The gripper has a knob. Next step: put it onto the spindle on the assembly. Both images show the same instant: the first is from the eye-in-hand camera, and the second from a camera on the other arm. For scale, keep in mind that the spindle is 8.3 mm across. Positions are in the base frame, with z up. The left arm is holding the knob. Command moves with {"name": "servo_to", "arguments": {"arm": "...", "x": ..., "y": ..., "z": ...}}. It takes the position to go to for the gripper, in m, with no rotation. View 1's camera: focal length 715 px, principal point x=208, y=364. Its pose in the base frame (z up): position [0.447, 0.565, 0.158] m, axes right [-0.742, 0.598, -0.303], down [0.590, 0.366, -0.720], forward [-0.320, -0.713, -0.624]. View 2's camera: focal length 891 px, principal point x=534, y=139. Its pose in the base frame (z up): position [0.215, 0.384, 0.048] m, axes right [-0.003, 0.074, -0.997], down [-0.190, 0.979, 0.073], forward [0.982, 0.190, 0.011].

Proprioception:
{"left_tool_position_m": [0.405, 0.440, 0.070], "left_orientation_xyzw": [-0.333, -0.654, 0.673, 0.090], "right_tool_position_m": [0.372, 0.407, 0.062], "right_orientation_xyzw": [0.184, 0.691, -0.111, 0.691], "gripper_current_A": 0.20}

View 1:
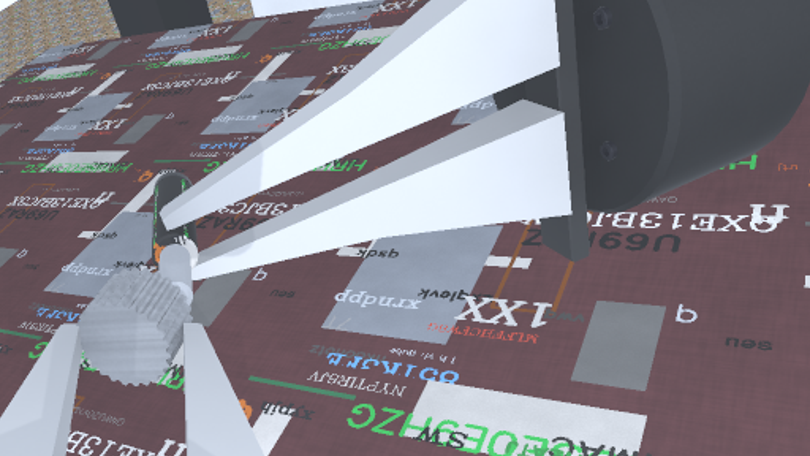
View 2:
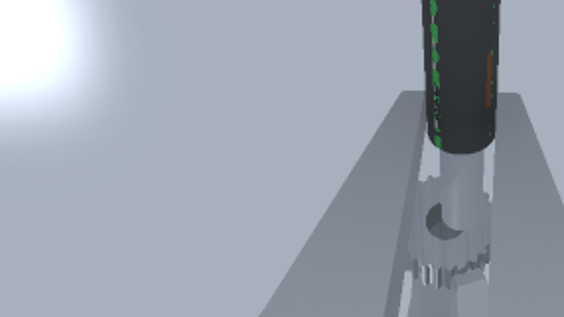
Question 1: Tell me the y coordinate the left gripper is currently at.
0.440
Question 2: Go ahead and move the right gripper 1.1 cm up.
{"name": "servo_to", "arguments": {"arm": "right", "x": 0.372, "y": 0.407, "z": 0.073}}
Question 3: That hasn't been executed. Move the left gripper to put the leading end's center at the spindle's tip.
{"name": "servo_to", "arguments": {"arm": "left", "x": 0.396, "y": 0.437, "z": 0.066}}
